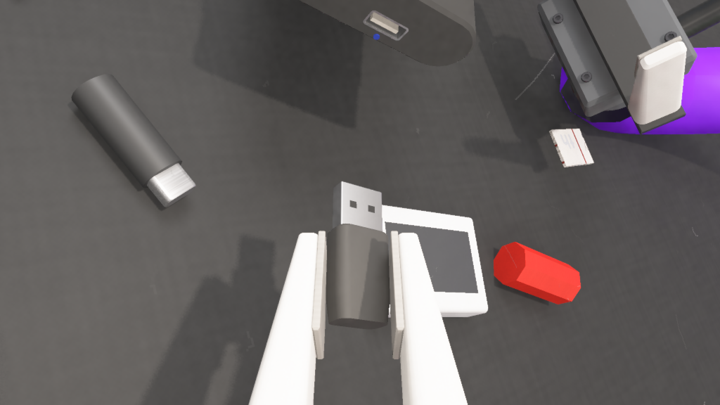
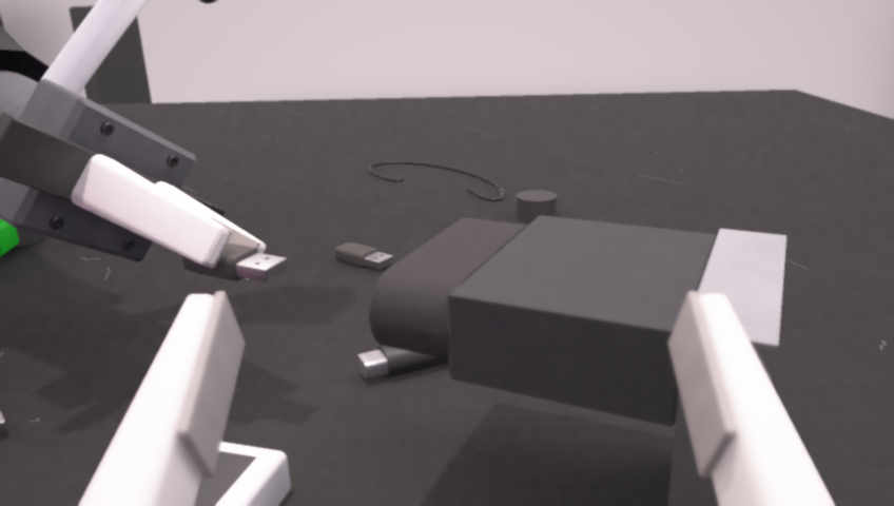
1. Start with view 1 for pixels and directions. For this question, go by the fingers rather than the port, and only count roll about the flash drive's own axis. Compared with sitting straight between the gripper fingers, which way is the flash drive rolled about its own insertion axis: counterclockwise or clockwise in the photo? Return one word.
clockwise
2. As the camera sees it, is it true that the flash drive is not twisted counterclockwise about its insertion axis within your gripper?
Yes
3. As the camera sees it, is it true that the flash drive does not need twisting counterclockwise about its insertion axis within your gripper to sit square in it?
No
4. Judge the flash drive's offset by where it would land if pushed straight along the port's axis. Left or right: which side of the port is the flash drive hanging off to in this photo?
left
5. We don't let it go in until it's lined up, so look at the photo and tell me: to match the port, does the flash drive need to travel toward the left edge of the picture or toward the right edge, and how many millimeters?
Toward the right edge, 5.7 mm
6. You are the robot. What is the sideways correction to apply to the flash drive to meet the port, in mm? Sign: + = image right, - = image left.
+5.7 mm
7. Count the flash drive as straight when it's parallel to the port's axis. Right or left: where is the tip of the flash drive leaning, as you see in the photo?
left
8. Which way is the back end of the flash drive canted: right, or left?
It's canted right.
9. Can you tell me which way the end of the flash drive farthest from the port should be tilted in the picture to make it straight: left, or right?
Left
